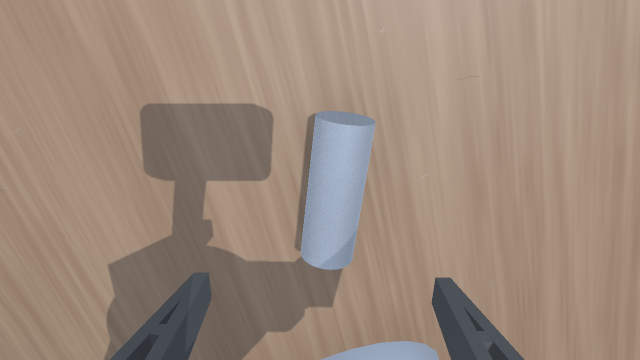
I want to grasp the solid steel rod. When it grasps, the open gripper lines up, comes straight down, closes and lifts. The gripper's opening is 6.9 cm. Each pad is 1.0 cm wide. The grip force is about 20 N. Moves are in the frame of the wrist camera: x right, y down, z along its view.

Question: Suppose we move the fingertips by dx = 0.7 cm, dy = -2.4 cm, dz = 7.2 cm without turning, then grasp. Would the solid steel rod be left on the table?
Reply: No

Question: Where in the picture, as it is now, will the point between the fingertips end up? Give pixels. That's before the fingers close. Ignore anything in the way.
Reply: (335, 198)

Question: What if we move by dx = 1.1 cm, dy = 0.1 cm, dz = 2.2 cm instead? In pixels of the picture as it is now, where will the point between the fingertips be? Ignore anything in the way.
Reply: (352, 272)

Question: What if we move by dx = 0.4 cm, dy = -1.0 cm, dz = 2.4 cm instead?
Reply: (332, 243)
